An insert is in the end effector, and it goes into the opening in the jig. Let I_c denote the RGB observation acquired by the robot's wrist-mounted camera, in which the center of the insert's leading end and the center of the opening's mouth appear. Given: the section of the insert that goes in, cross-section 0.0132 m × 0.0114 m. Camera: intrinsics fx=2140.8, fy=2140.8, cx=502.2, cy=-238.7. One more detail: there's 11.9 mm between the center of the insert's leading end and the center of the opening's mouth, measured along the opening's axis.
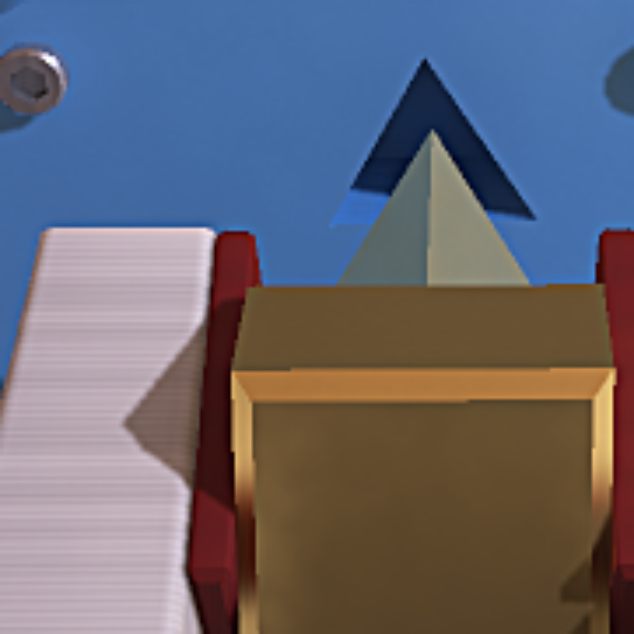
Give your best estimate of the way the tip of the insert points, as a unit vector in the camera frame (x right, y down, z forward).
[-0.02, -0.25, 0.97]
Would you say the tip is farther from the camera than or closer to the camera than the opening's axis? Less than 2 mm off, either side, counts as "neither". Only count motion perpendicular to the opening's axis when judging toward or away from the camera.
neither
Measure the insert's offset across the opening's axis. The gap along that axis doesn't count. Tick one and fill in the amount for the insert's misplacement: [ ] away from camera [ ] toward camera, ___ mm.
Toward camera, 1 mm
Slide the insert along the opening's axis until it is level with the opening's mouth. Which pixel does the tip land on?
[441, 150]
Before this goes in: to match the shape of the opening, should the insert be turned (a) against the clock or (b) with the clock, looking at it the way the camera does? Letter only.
a
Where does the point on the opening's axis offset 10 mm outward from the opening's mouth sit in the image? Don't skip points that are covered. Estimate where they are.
[422, 244]
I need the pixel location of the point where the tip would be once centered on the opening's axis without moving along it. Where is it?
[420, 260]
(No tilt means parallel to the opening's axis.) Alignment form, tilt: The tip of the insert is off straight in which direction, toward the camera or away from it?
The tip is off straight by 2° away from the camera.
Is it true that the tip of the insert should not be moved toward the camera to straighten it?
No
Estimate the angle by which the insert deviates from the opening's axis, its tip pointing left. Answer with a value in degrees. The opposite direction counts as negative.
+2
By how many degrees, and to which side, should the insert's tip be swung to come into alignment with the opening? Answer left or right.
2 degrees, right
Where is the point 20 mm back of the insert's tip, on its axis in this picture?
[427, 422]
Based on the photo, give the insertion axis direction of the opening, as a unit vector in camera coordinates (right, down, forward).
[0.02, -0.29, 0.96]
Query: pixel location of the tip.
[433, 240]
